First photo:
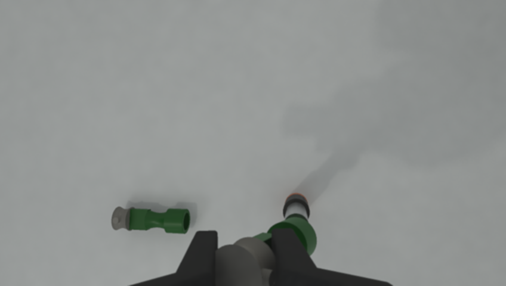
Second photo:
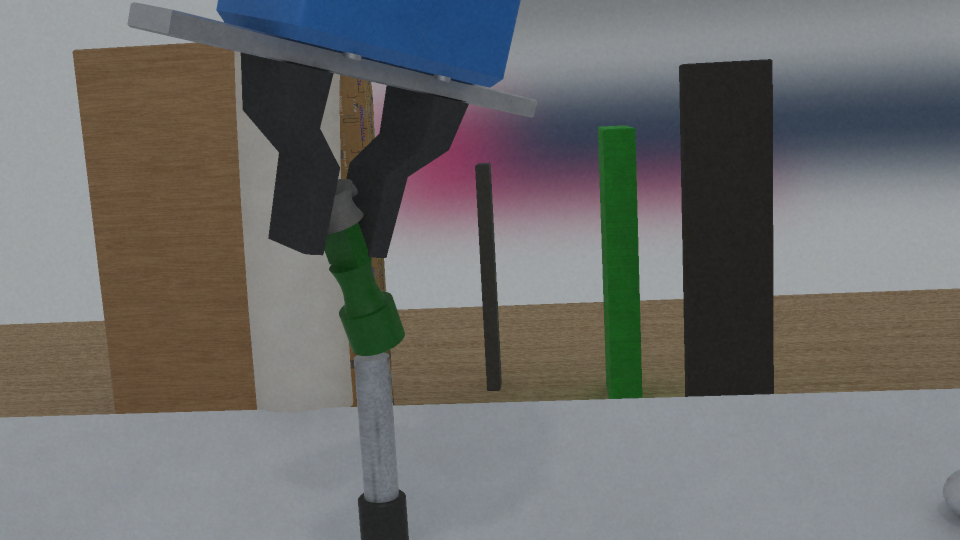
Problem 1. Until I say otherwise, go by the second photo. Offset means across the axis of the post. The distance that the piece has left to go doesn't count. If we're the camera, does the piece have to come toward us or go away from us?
away from us
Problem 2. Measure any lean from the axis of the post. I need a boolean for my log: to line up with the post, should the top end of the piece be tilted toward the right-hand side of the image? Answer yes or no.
yes
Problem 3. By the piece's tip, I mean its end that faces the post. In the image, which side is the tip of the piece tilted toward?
Right
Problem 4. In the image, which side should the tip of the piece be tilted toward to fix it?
Left
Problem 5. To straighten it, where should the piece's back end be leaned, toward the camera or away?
It should be leaned away from the camera.
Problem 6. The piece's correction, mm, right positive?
-2.6 mm
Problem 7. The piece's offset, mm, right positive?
2.6 mm
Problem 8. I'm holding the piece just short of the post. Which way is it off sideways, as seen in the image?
Right.
